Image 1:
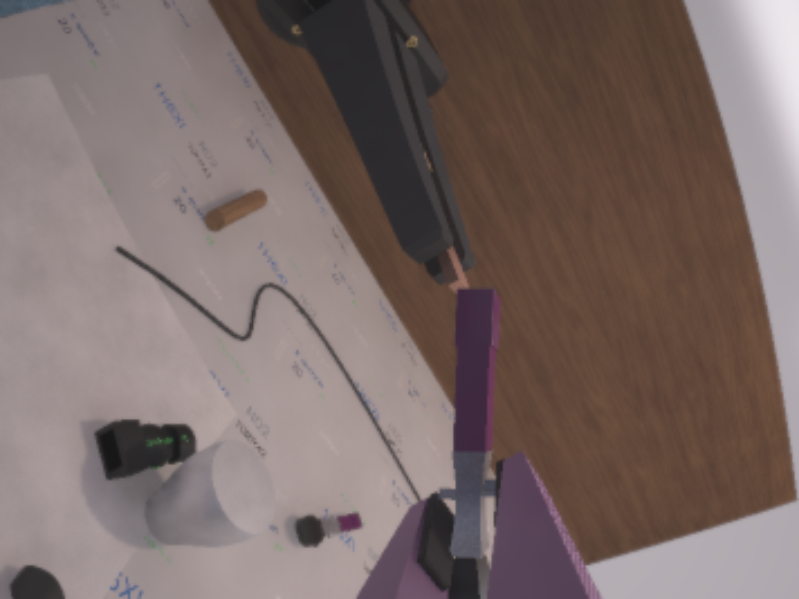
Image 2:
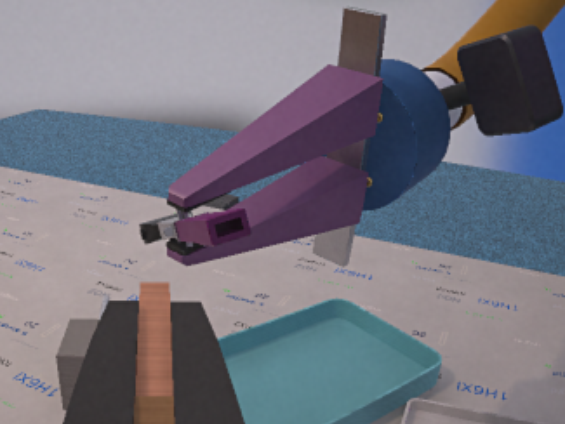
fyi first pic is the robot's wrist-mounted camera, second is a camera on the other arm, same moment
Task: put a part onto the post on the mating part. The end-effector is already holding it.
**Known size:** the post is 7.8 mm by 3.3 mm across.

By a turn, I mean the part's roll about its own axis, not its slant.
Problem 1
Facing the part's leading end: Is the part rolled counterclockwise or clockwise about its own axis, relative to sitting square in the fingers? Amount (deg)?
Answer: 9 deg counterclockwise
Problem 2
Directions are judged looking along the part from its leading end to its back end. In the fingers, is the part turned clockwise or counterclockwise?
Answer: counterclockwise
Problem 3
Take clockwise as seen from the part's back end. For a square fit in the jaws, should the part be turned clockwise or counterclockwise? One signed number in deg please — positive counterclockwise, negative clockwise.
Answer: 9
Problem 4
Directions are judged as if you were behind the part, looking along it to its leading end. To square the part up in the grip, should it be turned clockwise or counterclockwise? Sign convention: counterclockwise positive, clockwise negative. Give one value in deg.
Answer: 9
